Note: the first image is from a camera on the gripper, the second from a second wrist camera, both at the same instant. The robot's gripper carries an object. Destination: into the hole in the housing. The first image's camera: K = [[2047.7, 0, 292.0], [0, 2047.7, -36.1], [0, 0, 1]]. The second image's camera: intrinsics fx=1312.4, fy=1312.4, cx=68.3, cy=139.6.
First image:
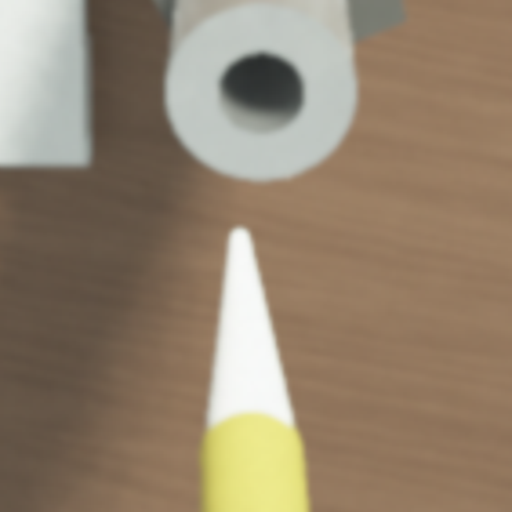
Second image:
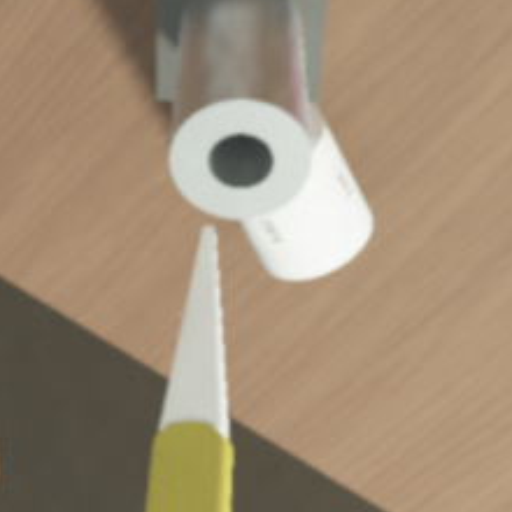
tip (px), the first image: (239, 237)
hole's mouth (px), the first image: (261, 93)
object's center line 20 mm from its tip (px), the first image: (245, 345)
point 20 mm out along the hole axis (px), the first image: (261, 173)
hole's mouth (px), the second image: (240, 161)
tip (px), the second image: (208, 230)
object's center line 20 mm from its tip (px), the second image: (200, 338)
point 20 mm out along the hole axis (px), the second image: (241, 246)
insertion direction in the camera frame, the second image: [0.11, -0.53, 0.84]
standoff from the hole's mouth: 0.0227 m
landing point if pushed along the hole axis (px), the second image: (211, 135)
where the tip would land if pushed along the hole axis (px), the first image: (241, 141)

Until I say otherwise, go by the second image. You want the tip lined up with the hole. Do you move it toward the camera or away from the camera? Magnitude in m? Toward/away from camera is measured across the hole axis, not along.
0.0043 m away

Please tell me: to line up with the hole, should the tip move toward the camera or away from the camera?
away

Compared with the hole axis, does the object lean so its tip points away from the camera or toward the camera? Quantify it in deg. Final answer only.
1 degree toward

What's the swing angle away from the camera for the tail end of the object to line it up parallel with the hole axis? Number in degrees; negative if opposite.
-1

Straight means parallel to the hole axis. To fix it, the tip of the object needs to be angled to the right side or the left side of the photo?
It needs to be angled to the left side.

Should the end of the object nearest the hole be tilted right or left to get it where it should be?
left

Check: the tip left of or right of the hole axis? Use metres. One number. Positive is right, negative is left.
-0.0041

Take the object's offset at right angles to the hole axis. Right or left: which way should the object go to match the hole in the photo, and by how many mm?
Right, 4.1 mm
